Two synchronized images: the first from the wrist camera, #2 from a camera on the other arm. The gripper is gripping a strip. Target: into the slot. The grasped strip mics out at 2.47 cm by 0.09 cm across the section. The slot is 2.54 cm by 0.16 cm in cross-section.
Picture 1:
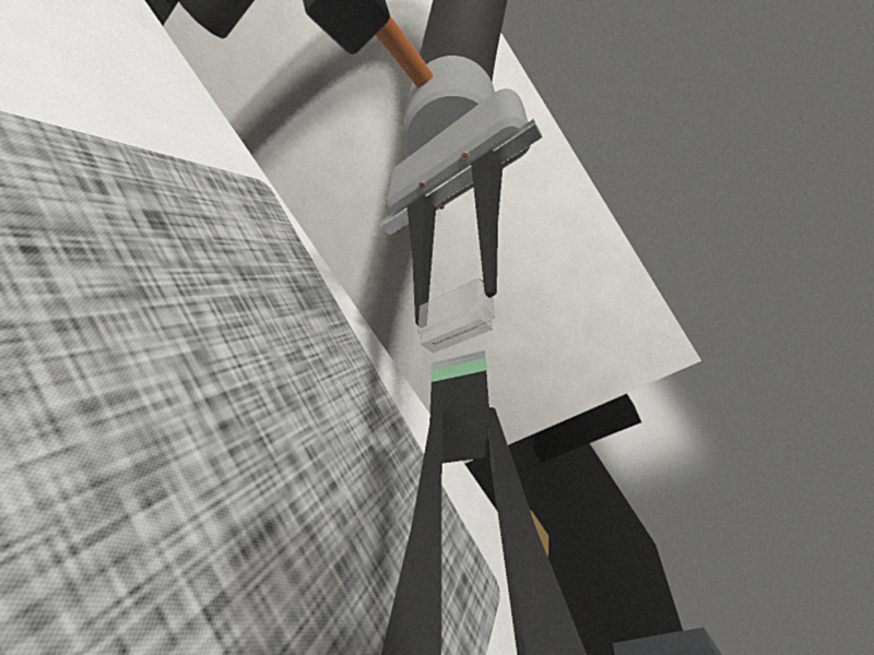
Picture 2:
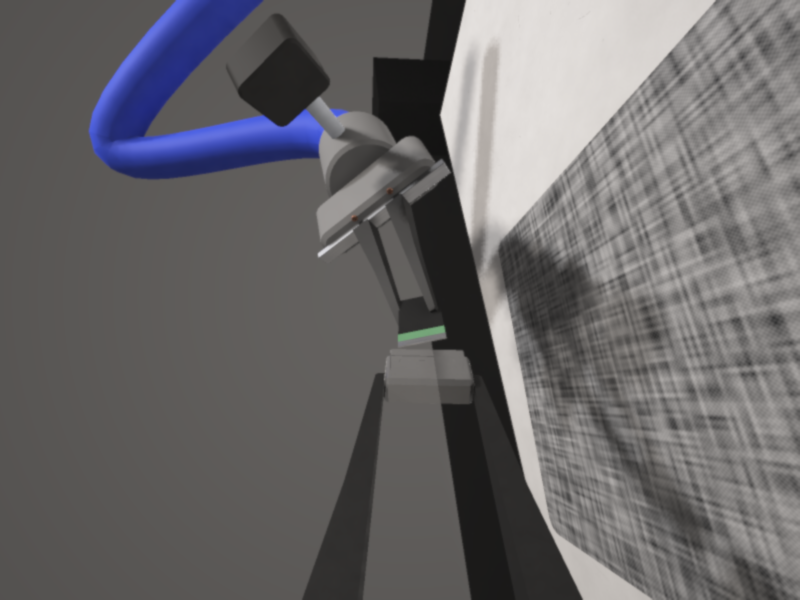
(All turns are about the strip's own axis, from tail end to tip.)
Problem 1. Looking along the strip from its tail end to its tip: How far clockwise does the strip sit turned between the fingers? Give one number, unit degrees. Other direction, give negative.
-23.2
